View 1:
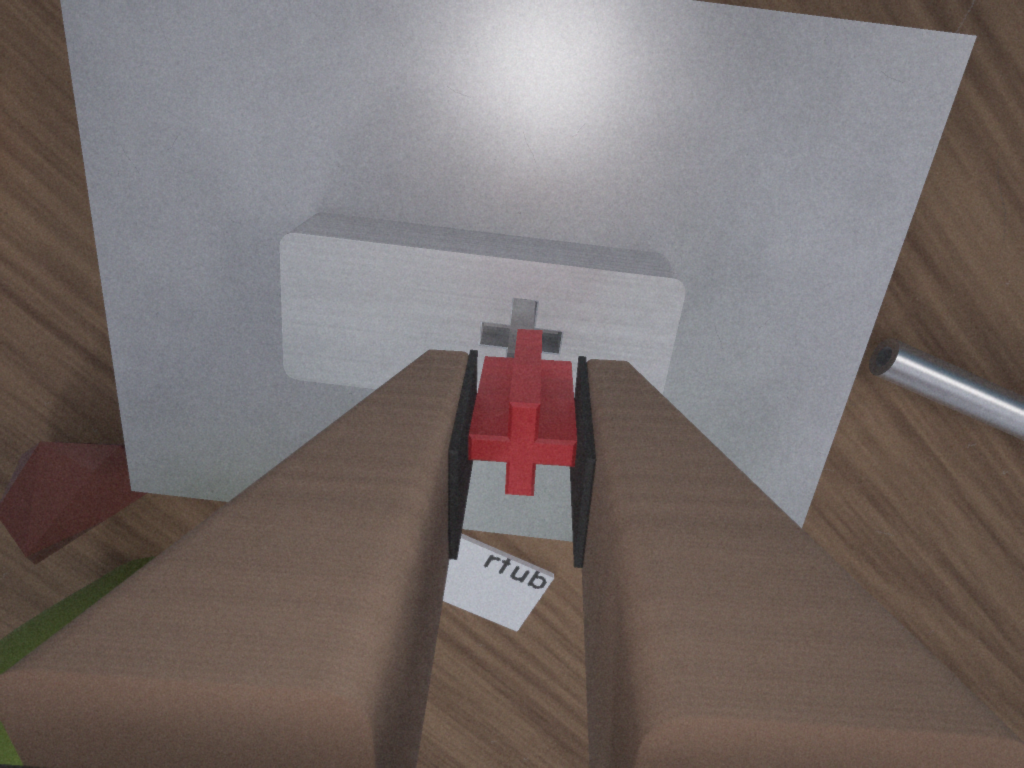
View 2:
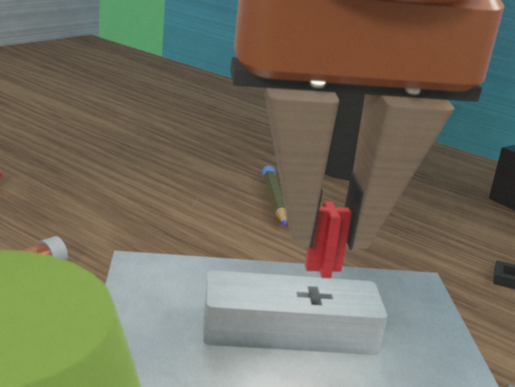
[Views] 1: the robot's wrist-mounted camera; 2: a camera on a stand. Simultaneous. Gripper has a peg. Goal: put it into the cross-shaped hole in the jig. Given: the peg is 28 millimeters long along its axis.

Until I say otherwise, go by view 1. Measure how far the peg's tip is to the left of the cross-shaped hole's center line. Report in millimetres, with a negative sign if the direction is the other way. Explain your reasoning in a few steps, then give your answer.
Leading end at [527, 368], cross-shaped hole at [520, 338]
Gap along the axis ≈ 12.5 mm
Pushed straight in, it lands at [528, 341]
Its miss has a component of 8.3 px right
Scale that way ≈ 5.33 px/mm
Offset = 8.3 / 5.33 = 1.6 mm
Answer: -1.6
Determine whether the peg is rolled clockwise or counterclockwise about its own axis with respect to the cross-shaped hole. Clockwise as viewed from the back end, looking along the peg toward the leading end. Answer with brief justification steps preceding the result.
Across its leading end, its midline runs from [487, 366] to [567, 370]
Matched to the cross-shaped hole, that would run from [488, 363] to [567, 373]
So it's rolled about 4° counterclockwise
Answer: Counterclockwise
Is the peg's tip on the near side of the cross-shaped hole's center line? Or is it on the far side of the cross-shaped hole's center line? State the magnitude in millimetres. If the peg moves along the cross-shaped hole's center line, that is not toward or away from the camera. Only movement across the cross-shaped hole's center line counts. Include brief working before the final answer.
View 1: leading end at [527, 368], cross-shaped hole at [520, 338]
View 2: leading end at [322, 269], cross-shaped hole at [314, 295]
Let g be the gap along the axis, d the offset away from view 1's camera, and s the offset to the right in view 1
s ≈ 1.6 mm
In view 1 it looks 5.0 mm out along the axis: 0.36 g + 0.93 d - 0.02 s = 5.0
In view 2 it looks 10.7 mm out along the axis: 0.86 g - 0.49 d + 0.13 s = 10.7
Solving: g = 12.5 mm, d = 0.6 mm
Answer: 0.6 mm to the far side
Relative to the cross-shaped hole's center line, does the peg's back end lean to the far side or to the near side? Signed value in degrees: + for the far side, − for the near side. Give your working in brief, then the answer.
If it were straight, the peg would be seen about 24° from end-on
It's seen about 24° from end-on
Its back end leans 24 - 24 = 0°
Answer: 0
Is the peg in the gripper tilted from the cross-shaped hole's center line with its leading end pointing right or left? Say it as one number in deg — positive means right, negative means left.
1
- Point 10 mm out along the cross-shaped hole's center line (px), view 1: [519, 359]
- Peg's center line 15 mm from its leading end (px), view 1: [524, 409]
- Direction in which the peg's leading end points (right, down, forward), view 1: [0.05, -0.44, 0.90]
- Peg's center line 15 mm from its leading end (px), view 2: [327, 237]
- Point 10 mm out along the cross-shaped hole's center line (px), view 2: [318, 274]
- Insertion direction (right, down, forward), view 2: [-0.11, 0.91, 0.40]
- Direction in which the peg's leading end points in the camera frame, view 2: [-0.10, 0.91, 0.41]
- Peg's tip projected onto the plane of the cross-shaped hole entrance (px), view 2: [318, 295]
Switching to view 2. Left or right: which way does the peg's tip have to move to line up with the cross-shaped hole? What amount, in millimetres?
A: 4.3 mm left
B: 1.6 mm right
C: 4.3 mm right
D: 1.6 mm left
D
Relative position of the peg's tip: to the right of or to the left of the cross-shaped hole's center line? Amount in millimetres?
1.6 mm right
